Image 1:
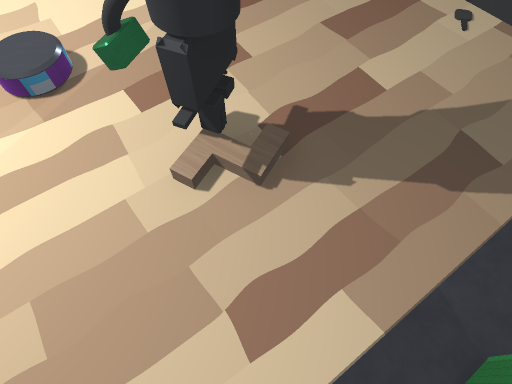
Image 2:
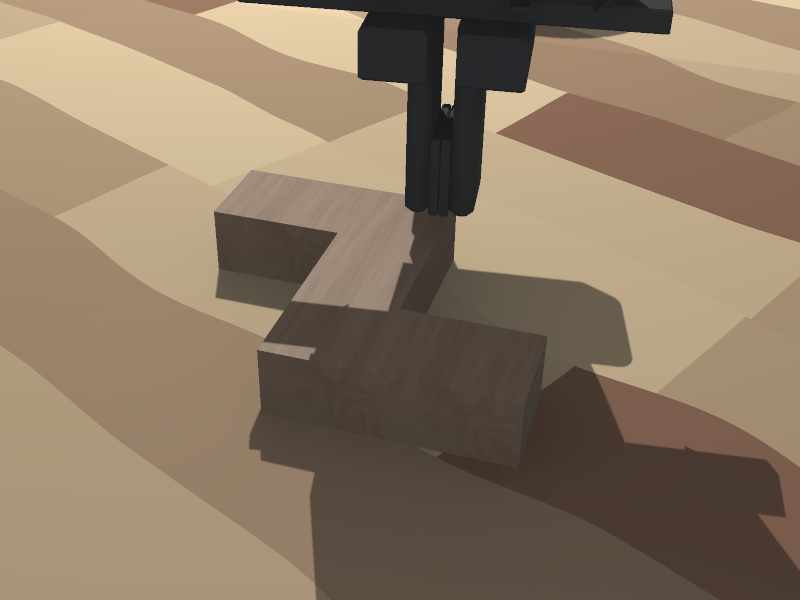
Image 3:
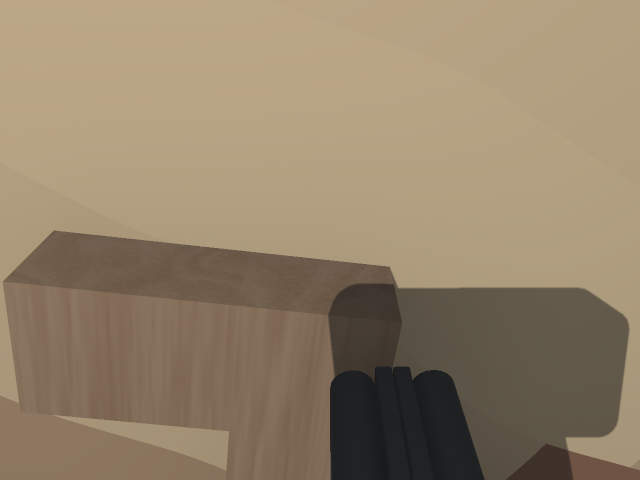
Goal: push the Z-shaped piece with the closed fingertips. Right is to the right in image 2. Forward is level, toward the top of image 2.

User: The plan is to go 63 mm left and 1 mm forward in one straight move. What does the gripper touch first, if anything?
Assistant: Nothing
